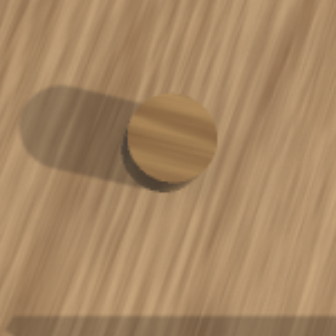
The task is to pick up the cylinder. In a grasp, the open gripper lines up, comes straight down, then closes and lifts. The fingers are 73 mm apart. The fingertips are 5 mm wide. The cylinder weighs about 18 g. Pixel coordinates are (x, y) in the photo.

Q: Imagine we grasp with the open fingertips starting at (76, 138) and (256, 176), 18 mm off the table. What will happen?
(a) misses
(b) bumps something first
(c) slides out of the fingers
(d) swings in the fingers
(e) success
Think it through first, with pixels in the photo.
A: Way in: clear.
The fingers overlap it by 13 mm from their tips.
Width at the pads: 33 mm
Once gripped, the pads press on it about 10° from head-on.
Weight: about 18 g
Center of mass: (167, 144), 6 mm horizontally from the middle of where it's gripped
The pads can hold that.
Answer: e
